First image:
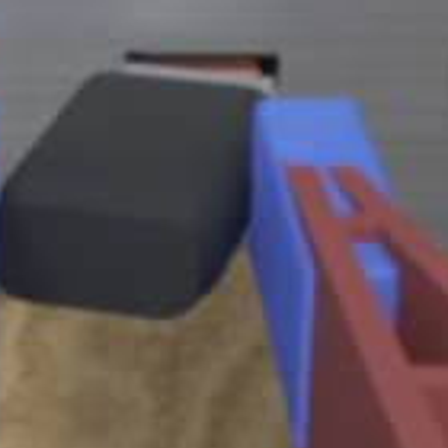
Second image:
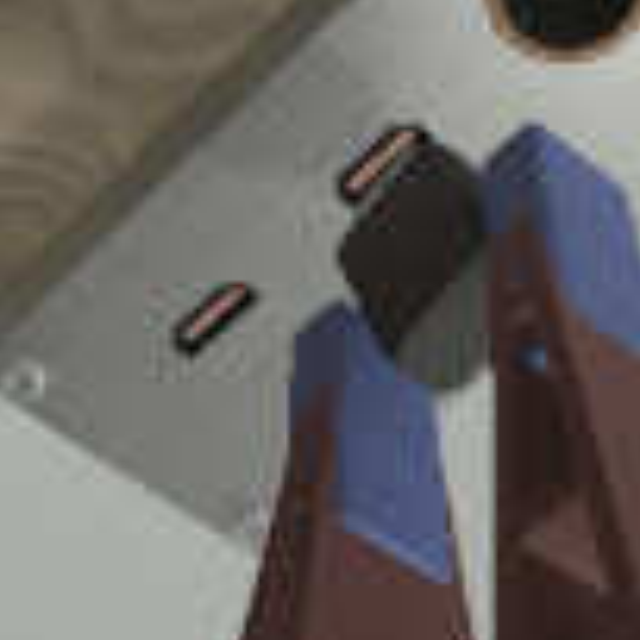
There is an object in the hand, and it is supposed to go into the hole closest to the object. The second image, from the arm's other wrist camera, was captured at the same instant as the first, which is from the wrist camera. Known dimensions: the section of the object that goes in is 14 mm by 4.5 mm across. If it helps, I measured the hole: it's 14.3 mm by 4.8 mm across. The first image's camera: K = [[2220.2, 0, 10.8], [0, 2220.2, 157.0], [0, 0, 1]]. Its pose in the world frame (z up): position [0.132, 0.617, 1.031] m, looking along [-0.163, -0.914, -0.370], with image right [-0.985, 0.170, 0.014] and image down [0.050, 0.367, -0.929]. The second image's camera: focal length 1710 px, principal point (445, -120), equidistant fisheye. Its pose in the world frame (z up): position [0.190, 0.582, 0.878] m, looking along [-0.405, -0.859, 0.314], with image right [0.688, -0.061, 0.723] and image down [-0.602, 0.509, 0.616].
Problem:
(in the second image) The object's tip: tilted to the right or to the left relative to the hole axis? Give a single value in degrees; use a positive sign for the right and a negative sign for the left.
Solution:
-11
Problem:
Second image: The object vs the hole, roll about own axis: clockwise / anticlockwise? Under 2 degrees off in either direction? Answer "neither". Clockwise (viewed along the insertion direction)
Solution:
neither
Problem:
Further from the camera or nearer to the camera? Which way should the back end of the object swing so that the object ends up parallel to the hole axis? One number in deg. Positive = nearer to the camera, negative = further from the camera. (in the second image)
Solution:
-14
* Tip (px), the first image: (200, 91)
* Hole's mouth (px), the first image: (201, 79)
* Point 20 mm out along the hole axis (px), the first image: (219, 155)
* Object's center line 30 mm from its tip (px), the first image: (119, 218)
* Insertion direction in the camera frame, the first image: [0.00, -0.37, 0.93]
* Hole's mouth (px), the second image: (380, 163)
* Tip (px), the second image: (390, 191)
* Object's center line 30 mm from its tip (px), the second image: (451, 286)
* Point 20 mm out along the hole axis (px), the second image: (384, 259)
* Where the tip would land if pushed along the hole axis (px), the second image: (389, 164)
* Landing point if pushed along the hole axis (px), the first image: (195, 70)
